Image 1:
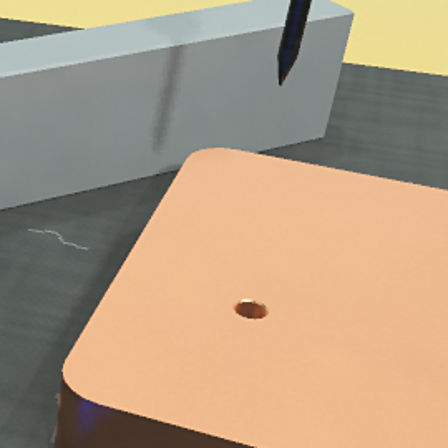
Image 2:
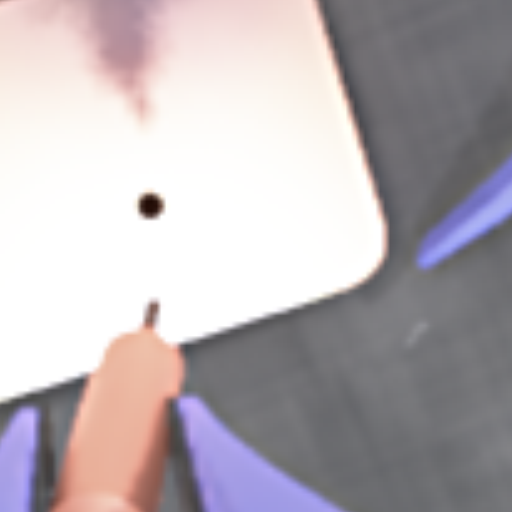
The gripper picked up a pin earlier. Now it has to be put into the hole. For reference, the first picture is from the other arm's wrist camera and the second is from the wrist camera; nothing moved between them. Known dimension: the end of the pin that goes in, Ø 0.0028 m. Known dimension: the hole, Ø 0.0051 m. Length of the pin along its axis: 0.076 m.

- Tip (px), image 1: [280, 85]
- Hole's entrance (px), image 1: [250, 309]
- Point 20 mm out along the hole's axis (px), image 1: [275, 199]
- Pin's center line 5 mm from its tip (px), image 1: [288, 50]
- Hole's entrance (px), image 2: [150, 206]
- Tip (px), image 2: [156, 295]
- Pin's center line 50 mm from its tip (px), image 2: [121, 440]
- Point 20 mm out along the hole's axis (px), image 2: [152, 240]
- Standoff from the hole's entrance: 37.3 mm
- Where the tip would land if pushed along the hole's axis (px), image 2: [153, 224]
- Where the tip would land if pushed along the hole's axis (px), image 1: [233, 302]
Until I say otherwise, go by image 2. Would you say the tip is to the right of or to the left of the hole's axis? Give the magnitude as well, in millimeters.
Right, 0.4 mm
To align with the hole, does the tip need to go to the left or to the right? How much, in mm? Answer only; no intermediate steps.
Left, 0.4 mm
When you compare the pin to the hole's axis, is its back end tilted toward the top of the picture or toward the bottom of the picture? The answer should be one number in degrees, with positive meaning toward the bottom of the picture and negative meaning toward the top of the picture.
0
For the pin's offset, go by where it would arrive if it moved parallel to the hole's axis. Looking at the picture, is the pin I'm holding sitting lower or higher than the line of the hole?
lower
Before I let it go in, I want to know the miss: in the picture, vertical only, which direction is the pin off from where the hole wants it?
Down
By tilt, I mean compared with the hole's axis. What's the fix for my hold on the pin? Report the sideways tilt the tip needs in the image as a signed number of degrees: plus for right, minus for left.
-5°
